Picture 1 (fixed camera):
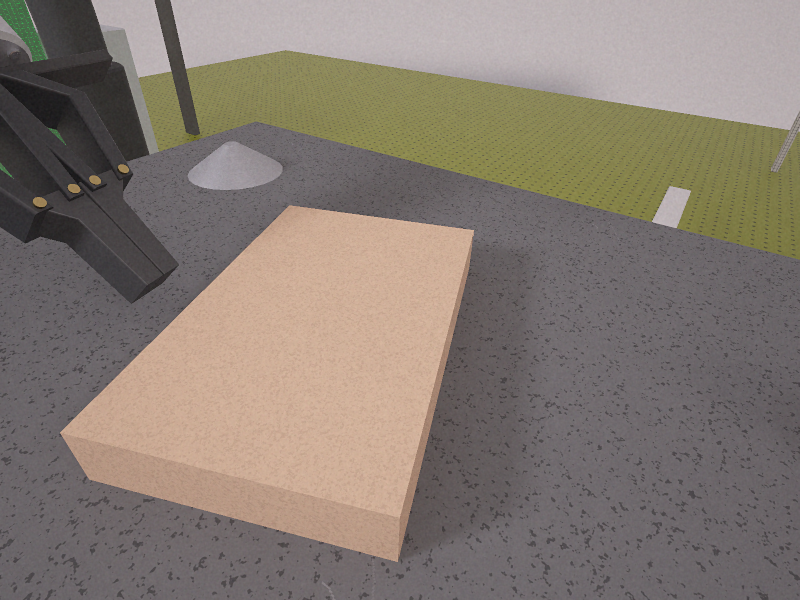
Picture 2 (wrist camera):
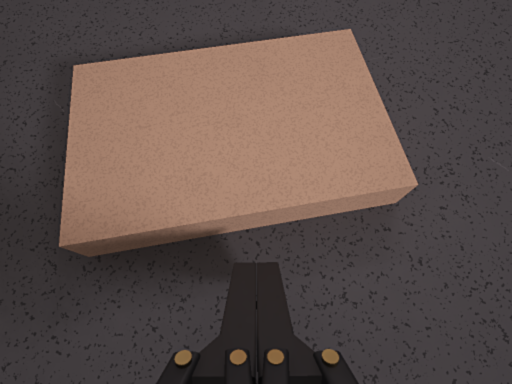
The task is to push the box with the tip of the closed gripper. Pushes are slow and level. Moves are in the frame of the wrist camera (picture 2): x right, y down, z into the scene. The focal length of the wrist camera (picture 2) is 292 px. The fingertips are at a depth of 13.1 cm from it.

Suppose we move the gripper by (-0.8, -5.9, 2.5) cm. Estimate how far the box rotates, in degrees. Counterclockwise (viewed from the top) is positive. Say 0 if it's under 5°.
0
